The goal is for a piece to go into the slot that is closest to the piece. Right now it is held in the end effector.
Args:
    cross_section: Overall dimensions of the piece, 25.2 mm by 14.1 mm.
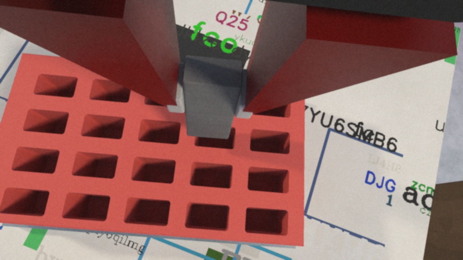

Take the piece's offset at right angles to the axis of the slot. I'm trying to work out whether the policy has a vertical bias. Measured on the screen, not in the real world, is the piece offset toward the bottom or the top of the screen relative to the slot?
Top
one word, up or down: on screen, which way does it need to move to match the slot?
down
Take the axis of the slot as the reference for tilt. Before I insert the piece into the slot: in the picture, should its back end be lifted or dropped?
Dropped
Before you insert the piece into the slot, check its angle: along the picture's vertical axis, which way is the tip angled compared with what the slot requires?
Down
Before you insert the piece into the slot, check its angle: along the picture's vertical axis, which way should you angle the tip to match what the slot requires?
Up
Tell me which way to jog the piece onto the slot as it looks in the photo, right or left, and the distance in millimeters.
Right, 4 millimeters
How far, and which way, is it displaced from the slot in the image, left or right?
4 mm left
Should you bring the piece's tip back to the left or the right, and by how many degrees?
The right, 3°
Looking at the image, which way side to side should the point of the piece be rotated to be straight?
Right
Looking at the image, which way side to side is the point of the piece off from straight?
Left
